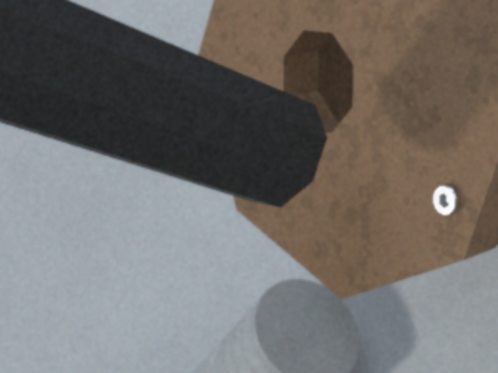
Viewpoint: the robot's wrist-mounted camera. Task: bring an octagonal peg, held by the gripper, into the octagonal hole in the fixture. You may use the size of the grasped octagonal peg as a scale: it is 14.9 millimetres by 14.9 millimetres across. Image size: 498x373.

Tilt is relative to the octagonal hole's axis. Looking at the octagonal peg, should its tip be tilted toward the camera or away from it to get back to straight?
toward
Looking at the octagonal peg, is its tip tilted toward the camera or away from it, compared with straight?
away
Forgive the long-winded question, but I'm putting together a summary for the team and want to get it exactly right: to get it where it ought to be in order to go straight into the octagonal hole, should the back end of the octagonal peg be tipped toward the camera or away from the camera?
Away
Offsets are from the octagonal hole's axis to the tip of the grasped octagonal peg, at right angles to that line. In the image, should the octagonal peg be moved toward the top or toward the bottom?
Top
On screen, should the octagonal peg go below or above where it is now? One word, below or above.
above
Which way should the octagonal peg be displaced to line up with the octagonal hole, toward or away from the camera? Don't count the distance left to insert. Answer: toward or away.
away
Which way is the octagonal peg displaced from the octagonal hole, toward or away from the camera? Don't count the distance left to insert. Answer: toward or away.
toward
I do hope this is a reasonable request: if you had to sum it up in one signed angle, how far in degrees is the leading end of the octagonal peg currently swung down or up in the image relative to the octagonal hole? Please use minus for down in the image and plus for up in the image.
-23.9°
